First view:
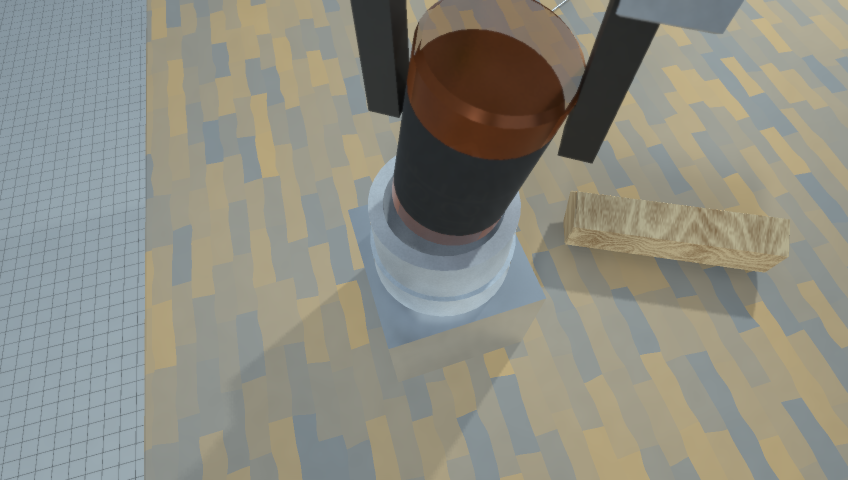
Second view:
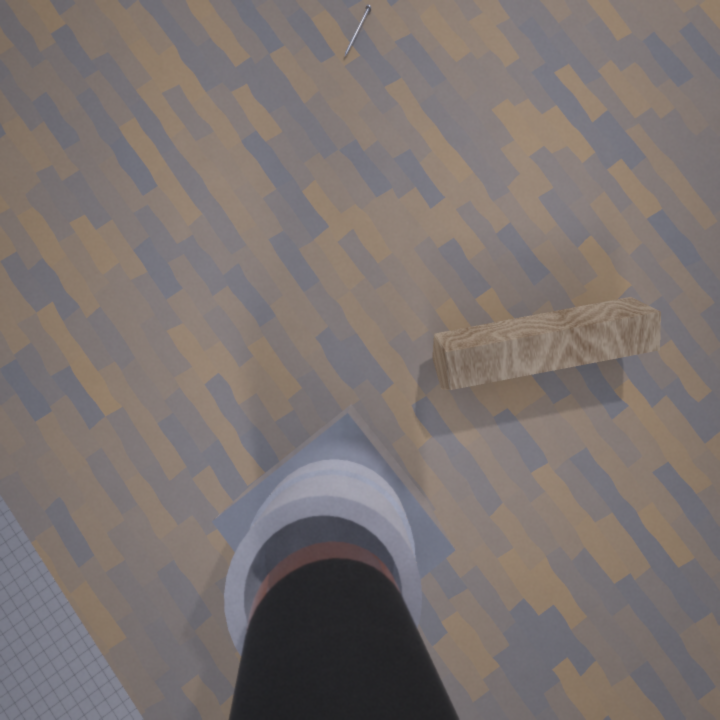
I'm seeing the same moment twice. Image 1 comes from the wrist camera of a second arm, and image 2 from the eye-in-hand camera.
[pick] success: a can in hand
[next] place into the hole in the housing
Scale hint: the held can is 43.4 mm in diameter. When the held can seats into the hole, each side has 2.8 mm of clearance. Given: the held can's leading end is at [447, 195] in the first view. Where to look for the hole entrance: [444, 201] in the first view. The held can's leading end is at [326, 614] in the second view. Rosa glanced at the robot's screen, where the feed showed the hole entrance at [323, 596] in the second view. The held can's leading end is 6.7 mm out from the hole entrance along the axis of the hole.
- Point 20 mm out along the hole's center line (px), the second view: [315, 643]
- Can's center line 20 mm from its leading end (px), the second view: [333, 670]
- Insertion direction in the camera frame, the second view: [0.00, 0.07, 1.00]
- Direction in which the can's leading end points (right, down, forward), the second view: [-0.17, 0.03, 0.98]
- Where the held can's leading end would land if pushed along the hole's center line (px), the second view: [328, 600]
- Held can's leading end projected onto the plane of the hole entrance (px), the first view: [447, 204]

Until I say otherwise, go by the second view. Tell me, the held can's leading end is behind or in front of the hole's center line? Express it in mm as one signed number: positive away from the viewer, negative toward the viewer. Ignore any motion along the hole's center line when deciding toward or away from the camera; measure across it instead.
0.8

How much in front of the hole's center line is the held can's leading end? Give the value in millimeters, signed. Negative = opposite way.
-0.8

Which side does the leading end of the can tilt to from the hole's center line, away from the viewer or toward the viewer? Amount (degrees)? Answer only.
1° toward

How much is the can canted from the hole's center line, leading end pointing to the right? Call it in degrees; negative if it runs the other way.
-10

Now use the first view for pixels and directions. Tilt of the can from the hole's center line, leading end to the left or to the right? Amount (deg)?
9° left

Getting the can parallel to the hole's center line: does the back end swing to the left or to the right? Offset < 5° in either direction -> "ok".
Left
